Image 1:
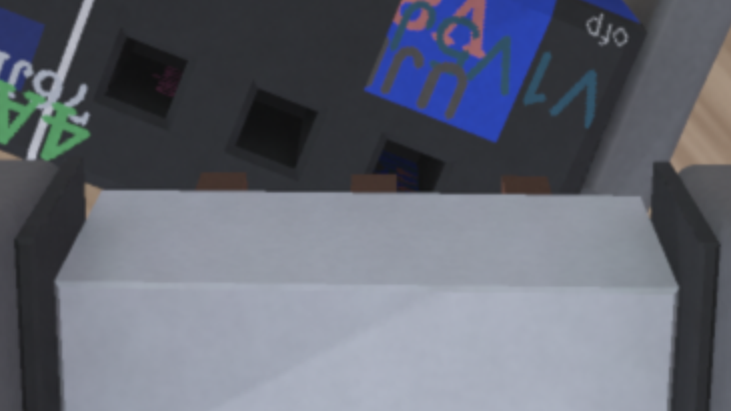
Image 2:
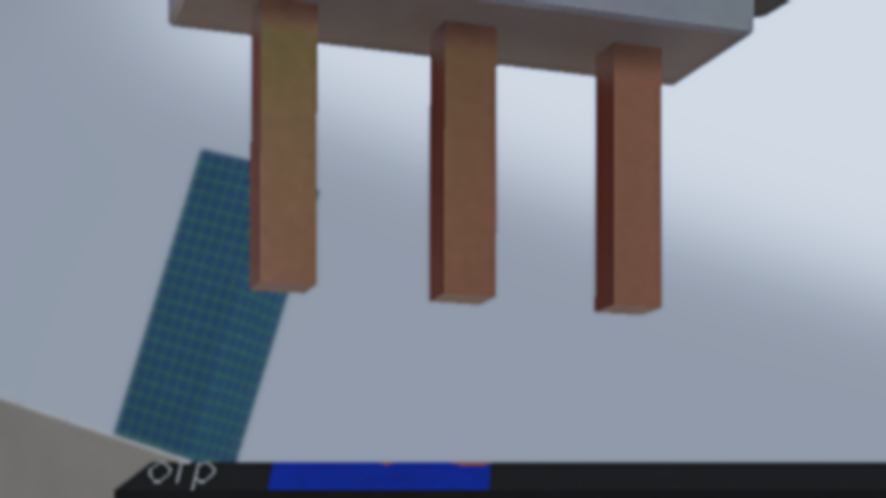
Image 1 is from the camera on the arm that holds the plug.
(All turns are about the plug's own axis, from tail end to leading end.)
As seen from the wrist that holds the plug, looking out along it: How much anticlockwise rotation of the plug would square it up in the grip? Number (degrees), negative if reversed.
0
